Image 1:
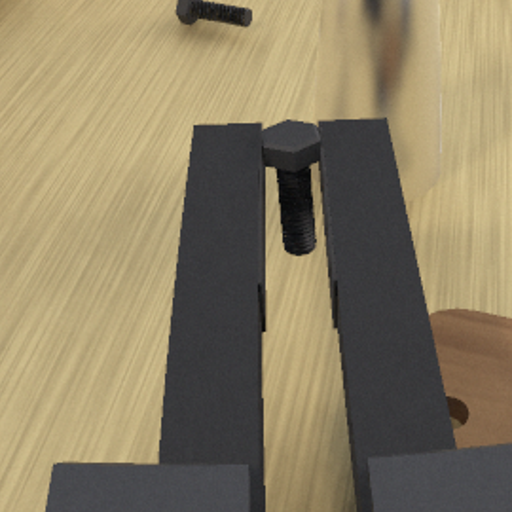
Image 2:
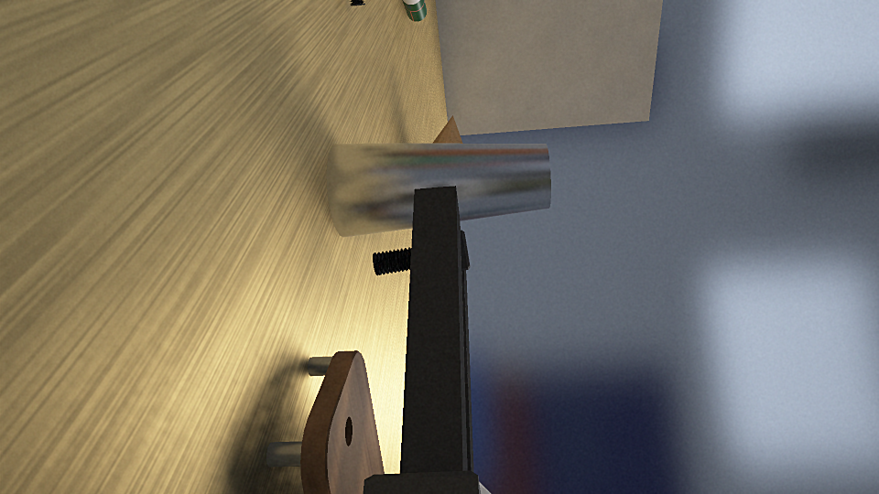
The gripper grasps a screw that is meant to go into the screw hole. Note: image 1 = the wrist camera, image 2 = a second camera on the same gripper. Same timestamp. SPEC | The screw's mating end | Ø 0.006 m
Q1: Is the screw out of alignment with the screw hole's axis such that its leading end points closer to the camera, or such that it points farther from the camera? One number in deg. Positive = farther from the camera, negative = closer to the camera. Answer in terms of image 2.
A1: -1
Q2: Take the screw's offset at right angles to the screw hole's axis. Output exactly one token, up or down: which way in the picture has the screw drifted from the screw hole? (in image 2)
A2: up
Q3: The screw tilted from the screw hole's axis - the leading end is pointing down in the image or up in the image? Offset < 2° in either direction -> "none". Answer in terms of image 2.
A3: Down
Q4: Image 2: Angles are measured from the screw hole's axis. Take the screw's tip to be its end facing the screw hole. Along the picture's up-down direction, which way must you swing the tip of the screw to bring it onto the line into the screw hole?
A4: Upward
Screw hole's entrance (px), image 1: (448, 412)
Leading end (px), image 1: (300, 246)
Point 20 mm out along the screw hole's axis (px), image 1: (459, 328)
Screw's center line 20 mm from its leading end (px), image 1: (291, 149)
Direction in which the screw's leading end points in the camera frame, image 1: [0.02, 0.90, 0.43]
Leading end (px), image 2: (375, 264)
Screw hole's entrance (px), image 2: (348, 431)
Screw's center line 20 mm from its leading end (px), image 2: (454, 251)
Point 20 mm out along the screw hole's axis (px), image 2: (432, 428)
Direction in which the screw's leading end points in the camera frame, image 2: [-0.99, 0.16, 0.05]
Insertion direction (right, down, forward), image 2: [-0.99, 0.06, 0.09]
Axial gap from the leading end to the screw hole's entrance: 7.3 mm
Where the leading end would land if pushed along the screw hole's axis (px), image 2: (346, 266)
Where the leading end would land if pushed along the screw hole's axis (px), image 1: (301, 275)
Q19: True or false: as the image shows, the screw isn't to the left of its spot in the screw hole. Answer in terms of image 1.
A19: False
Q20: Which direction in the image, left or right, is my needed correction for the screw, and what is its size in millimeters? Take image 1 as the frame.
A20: Right, 25.3 mm
